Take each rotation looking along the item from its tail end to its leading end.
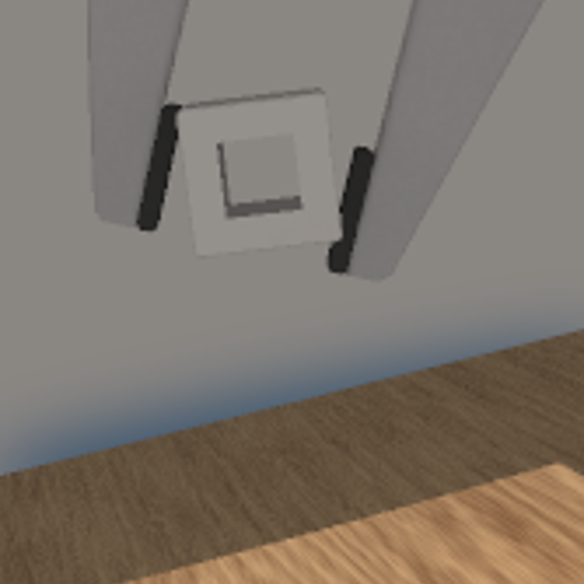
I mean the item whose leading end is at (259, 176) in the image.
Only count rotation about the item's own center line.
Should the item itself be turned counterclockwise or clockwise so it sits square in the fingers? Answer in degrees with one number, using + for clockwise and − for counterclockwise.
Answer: -19.8
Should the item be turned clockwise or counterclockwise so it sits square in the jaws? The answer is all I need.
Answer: Counterclockwise
